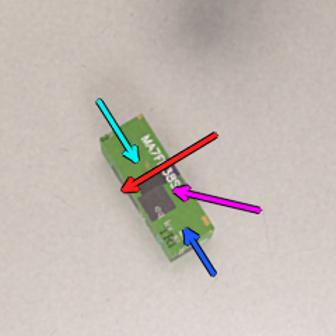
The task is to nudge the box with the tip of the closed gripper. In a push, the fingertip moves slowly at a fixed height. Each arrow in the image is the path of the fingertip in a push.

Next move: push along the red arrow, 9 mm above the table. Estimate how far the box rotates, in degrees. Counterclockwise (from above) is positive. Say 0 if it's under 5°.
47
